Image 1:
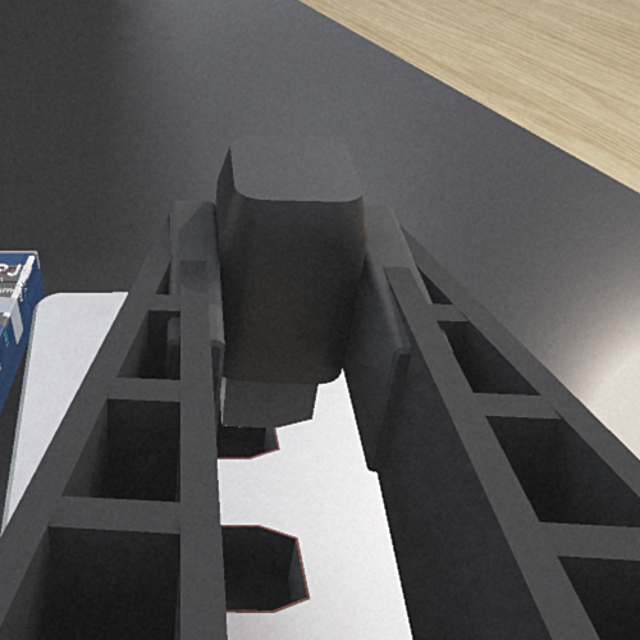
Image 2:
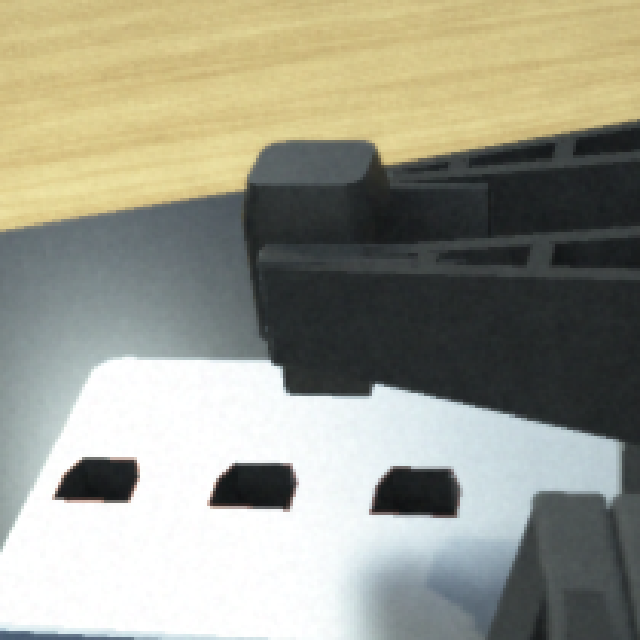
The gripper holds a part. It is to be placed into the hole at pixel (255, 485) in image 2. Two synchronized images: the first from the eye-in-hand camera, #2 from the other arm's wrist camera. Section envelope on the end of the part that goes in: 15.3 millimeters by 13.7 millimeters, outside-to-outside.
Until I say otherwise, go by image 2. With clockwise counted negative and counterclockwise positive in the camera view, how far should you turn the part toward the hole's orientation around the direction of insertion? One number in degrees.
+3°
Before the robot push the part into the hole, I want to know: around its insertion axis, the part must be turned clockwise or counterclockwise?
Counterclockwise
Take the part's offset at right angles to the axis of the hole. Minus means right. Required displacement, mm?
17 mm
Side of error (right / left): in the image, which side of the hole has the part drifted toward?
Right
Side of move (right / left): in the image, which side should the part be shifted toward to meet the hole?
Left
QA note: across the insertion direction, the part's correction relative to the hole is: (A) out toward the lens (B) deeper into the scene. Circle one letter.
B
